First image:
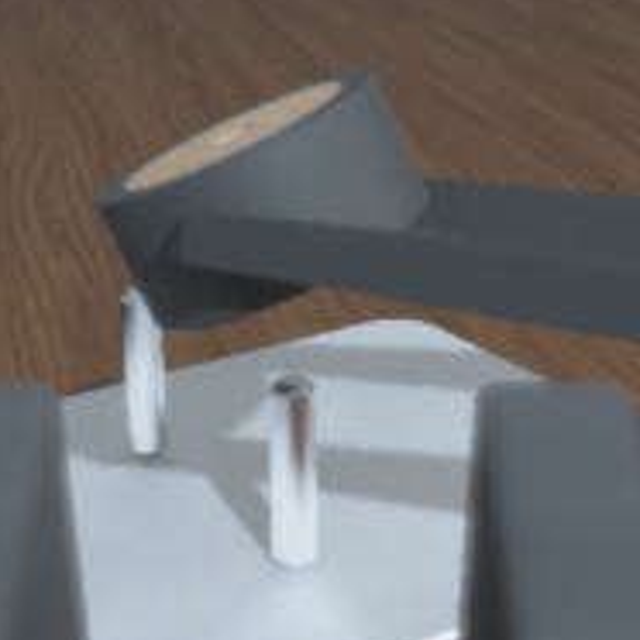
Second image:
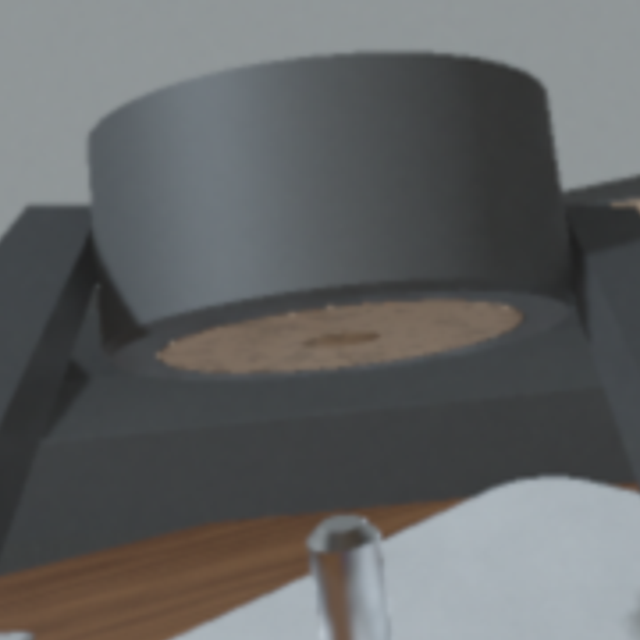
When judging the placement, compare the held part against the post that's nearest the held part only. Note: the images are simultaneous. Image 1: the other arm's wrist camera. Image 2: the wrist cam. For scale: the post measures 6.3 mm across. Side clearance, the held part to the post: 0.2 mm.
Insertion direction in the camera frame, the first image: [0.01, 0.93, 0.36]
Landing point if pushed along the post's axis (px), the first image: [293, 373]
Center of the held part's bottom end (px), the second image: [341, 339]
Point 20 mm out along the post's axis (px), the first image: [290, 239]
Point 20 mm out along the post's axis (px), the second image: [309, 300]
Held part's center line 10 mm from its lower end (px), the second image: [329, 225]
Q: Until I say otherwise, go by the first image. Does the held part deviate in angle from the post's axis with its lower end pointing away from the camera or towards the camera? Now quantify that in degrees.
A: 5° towards
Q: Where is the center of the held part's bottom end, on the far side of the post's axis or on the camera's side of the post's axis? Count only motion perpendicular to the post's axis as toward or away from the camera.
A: Far side
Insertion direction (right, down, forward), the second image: [0.13, 0.98, 0.15]
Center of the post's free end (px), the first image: [292, 379]
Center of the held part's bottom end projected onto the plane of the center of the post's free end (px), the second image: [366, 520]
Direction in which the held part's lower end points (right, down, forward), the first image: [0.41, 0.87, 0.27]
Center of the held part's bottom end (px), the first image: [292, 262]
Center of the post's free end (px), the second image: [341, 523]
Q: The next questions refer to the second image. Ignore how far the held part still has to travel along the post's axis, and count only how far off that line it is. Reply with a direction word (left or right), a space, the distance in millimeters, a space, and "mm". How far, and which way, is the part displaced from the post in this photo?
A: right 2.2 mm
